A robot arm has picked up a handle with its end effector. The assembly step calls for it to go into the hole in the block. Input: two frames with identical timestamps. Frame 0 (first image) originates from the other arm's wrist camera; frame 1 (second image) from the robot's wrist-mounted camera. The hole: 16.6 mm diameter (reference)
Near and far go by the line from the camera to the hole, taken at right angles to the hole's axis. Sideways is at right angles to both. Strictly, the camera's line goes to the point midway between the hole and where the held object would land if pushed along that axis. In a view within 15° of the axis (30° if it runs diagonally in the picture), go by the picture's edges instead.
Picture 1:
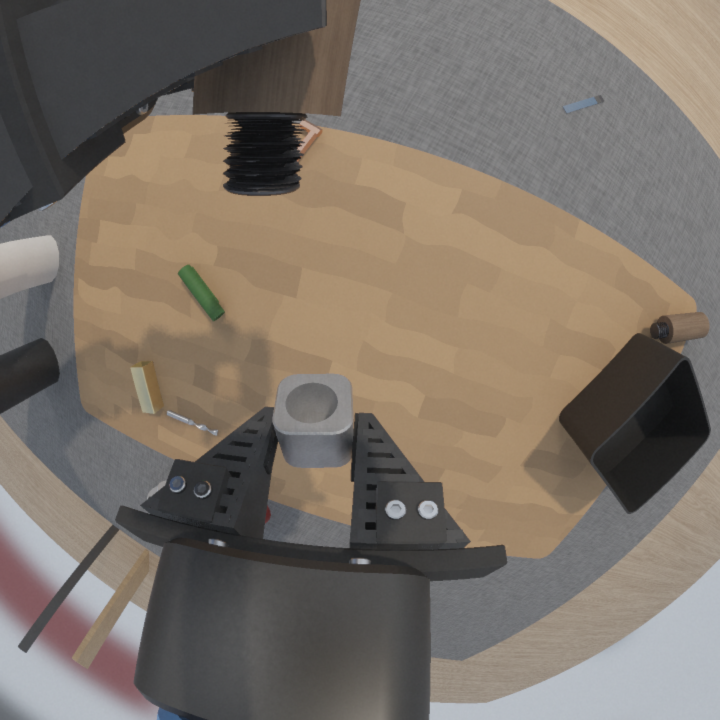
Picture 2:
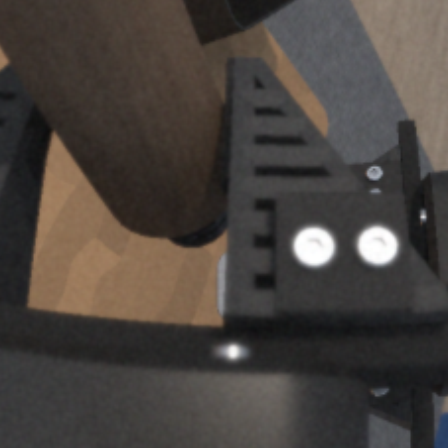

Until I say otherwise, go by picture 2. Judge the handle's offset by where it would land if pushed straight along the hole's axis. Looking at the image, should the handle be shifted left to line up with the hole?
No
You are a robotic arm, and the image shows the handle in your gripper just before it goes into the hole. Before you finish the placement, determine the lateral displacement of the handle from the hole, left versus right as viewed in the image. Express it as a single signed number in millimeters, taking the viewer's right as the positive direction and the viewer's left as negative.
-3 mm
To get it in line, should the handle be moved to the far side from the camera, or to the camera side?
To the far side from the camera, 5 mm.
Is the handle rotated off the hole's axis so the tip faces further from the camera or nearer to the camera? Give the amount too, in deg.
7° nearer
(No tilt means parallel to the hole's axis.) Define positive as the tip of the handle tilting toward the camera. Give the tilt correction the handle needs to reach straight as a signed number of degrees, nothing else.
-7
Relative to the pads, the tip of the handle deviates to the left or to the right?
Right
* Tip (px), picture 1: [261, 187]
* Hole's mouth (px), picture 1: [311, 402]
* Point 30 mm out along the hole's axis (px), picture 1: [301, 324]
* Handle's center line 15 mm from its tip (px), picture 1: [266, 115]
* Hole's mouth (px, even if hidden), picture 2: [258, 284]
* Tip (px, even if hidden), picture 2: [197, 217]
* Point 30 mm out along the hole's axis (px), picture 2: [235, 250]
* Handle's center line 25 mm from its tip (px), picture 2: [157, 146]
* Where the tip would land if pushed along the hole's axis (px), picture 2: [258, 302]
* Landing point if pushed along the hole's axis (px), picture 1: [293, 401]
